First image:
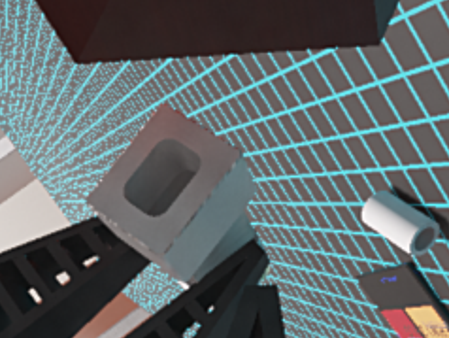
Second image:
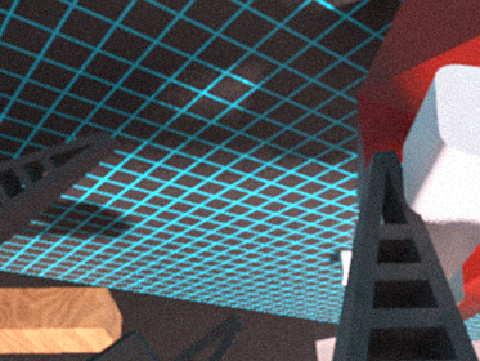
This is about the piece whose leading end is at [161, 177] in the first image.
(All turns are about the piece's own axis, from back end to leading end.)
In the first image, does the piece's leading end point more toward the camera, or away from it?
Toward

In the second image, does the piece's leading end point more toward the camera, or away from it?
Away

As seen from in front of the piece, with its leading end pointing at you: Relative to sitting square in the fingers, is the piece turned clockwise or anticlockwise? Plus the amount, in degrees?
Anticlockwise, 13°
